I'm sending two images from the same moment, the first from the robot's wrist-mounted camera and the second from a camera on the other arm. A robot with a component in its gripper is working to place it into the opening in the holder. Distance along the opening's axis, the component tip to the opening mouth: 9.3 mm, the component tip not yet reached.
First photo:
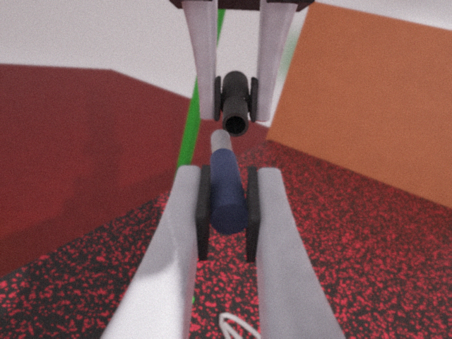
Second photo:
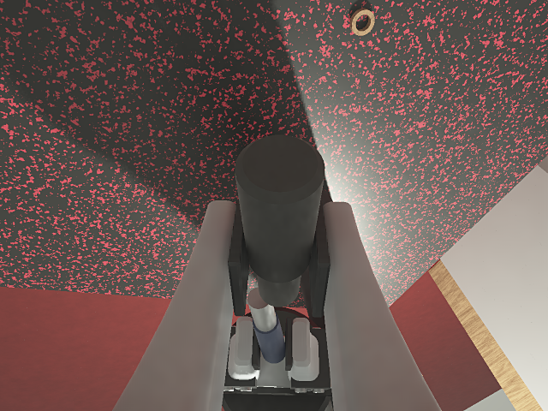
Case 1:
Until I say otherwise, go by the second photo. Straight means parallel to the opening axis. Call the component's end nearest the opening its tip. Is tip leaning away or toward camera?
away
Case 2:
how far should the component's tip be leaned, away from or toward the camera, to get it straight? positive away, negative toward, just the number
-5°
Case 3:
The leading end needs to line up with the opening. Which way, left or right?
Right
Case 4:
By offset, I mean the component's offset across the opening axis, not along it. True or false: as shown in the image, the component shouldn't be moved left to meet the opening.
True
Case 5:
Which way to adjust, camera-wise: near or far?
Near.
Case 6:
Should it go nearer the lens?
Yes
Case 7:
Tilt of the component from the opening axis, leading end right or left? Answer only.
Left
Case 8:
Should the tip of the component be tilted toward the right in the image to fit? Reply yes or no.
yes
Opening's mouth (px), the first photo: (235, 125)
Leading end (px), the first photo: (220, 137)
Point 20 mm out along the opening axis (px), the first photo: (235, 152)
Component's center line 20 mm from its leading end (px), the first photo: (223, 165)
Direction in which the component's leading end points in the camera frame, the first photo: [-0.06, -0.51, 0.86]
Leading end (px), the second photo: (259, 297)
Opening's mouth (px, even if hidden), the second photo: (278, 287)
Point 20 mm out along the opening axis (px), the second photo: (278, 312)
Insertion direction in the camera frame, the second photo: [-0.01, -0.56, -0.83]
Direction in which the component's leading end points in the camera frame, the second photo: [-0.09, -0.62, -0.78]
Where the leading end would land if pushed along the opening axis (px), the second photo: (257, 284)
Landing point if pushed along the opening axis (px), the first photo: (221, 126)
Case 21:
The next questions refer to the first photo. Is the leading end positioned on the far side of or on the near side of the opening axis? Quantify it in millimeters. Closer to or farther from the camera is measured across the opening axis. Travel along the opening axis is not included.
Far side, 0.6 mm
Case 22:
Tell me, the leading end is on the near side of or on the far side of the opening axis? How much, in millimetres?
Far side, 0.6 mm
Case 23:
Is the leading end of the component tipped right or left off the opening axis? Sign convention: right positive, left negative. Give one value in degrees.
-5
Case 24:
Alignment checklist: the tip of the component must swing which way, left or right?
right
